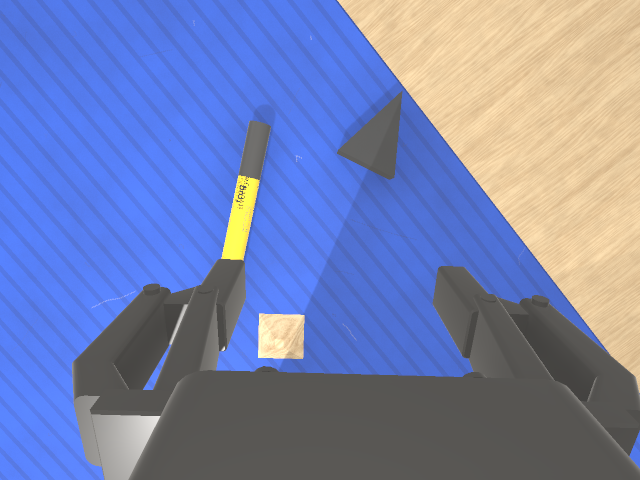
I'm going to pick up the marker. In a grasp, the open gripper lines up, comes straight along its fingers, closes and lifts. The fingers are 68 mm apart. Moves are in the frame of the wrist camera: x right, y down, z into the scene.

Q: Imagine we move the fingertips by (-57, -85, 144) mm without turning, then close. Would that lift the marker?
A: Yes

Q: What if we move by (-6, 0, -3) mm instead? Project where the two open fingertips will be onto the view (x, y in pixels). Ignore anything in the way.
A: (226, 281) and (419, 287)

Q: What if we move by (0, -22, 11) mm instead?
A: (251, 221) and (426, 227)

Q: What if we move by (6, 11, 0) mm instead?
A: (262, 312) and (451, 317)

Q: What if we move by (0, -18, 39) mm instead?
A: (262, 231) and (409, 236)

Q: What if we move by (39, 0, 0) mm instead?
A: (355, 280) and (543, 286)

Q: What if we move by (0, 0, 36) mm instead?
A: (261, 271) and (411, 276)

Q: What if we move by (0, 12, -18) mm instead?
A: (234, 323) and (452, 329)

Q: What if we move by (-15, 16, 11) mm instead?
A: (213, 317) and (388, 322)
